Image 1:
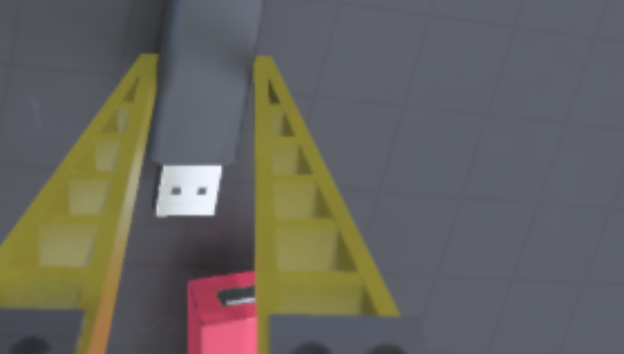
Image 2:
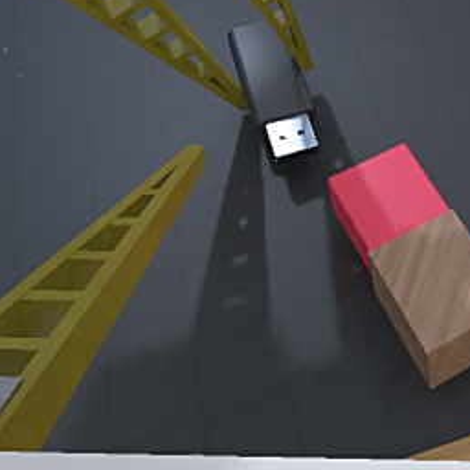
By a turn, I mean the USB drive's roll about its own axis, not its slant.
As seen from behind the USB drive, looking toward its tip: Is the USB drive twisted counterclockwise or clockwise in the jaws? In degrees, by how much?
counterclockwise, 17°
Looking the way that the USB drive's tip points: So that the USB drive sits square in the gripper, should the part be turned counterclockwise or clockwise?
clockwise
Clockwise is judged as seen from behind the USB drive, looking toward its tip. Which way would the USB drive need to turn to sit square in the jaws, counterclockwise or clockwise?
clockwise
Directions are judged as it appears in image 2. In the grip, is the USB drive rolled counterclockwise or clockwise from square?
clockwise
